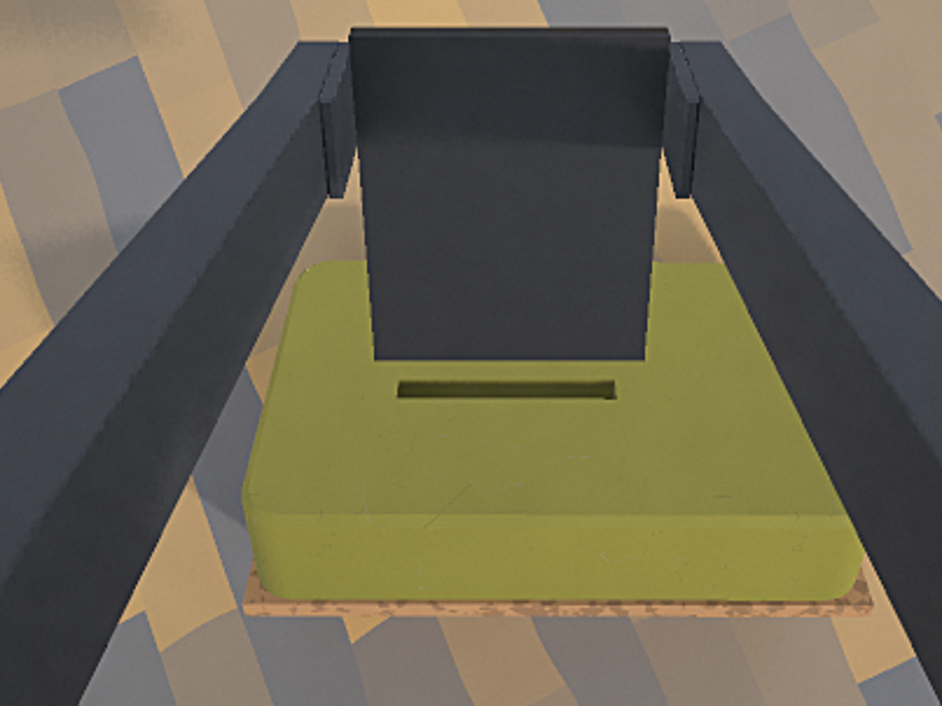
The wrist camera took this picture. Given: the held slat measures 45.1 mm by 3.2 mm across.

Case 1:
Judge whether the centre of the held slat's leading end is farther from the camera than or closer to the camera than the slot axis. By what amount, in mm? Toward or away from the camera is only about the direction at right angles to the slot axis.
Closer, 28 mm

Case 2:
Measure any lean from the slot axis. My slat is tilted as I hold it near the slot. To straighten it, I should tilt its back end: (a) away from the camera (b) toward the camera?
b

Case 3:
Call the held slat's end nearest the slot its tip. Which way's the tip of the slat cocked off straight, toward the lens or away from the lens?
Toward

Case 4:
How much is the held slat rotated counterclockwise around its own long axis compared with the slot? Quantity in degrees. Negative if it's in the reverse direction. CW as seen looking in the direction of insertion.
0

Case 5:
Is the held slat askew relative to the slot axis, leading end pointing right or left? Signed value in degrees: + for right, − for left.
+1

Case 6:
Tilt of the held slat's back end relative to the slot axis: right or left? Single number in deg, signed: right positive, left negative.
-1
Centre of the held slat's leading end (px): [509, 355]
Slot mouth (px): [506, 389]
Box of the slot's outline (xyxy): [396, 379, 617, 399]
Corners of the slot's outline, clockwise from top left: [398, 379], [614, 380], [617, 399], [396, 398]
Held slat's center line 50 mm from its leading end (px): [509, 91]
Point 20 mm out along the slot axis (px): [507, 322]
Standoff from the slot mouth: 41 mm
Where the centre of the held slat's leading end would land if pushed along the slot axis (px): [506, 506]
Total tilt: 6°
